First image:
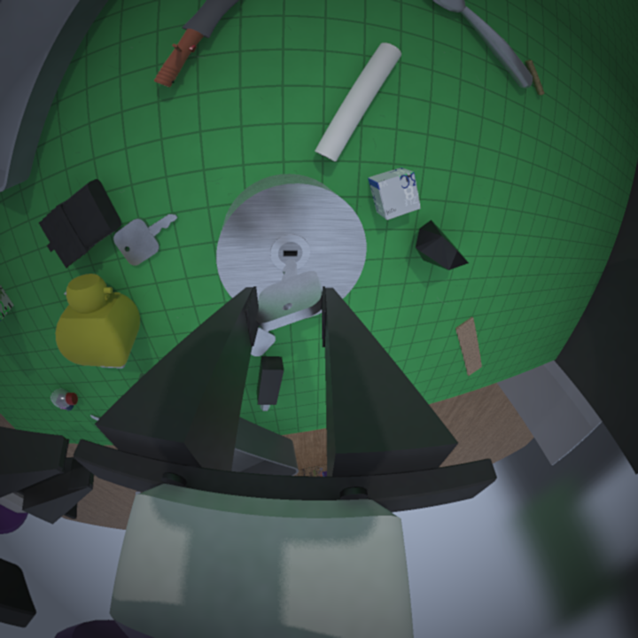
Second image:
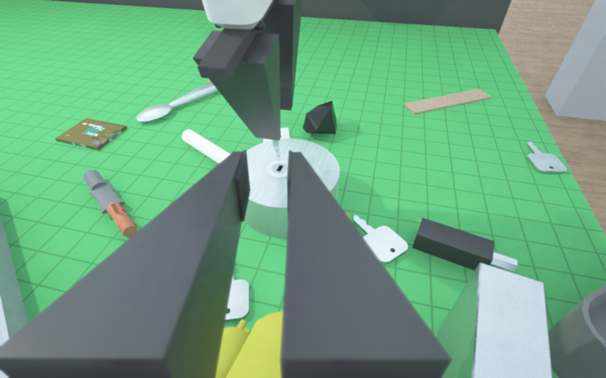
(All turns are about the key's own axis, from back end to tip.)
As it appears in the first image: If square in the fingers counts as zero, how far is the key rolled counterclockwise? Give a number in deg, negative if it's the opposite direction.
21
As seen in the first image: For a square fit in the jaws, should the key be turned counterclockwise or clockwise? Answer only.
clockwise
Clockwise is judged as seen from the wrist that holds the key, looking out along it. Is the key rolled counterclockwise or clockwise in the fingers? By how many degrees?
counterclockwise, 21°
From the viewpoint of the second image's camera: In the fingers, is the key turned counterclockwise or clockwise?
counterclockwise
